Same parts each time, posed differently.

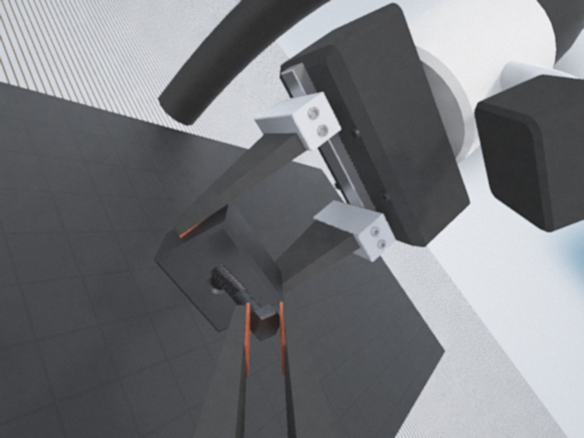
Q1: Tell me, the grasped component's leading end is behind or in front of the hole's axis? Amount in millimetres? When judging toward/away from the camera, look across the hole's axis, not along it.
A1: 12.2 mm in front

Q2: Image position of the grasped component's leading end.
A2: (218,270)

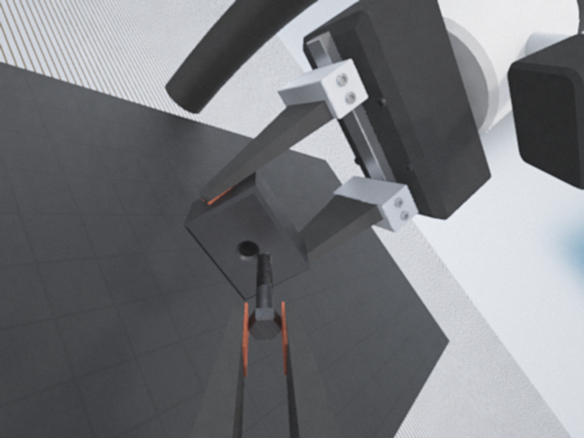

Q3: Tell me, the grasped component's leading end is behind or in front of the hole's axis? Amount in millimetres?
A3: 3.0 mm in front

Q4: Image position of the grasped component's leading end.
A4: (264,258)

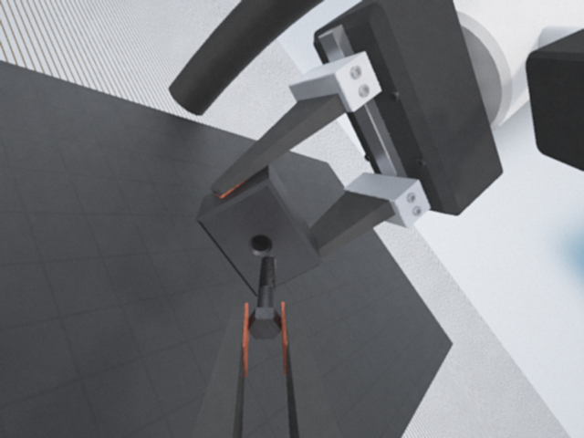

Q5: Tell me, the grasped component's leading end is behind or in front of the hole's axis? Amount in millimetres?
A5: 1.9 mm behind

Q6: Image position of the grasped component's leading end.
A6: (268,261)

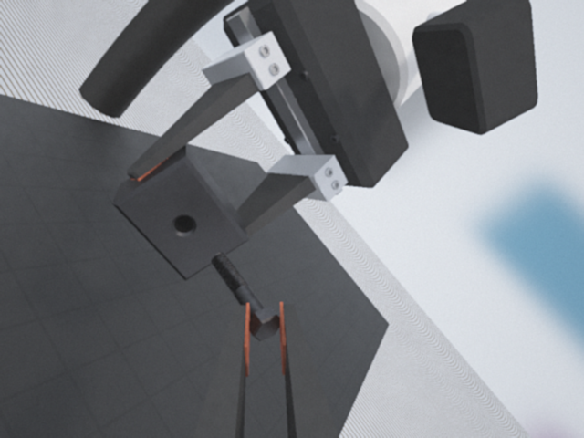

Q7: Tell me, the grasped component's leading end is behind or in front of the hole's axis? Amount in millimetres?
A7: 4.6 mm behind

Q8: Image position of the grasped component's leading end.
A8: (218,258)

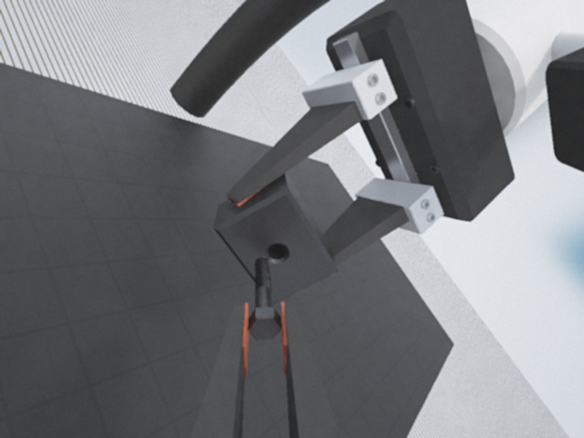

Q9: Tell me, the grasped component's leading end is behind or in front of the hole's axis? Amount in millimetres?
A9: 0.3 mm in front

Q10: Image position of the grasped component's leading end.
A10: (262,262)

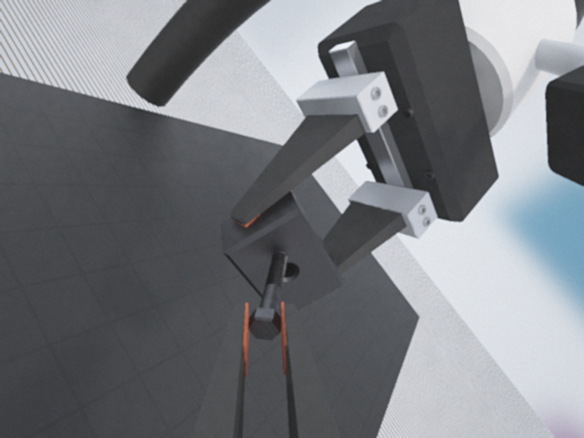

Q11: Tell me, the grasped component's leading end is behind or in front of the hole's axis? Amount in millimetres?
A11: 9.4 mm in front

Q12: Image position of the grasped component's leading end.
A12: (280,257)

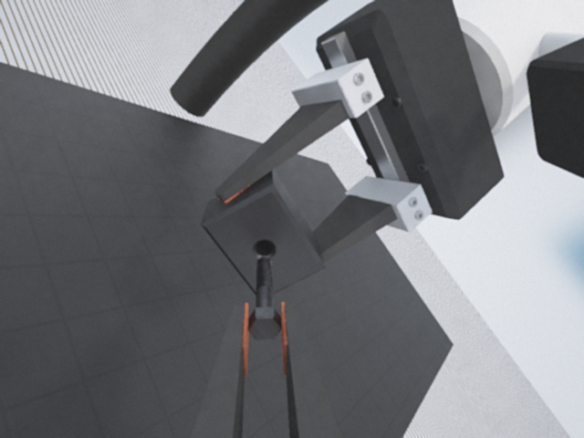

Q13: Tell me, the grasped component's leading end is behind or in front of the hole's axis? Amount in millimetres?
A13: 0.0 mm

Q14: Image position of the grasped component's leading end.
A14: (264,262)
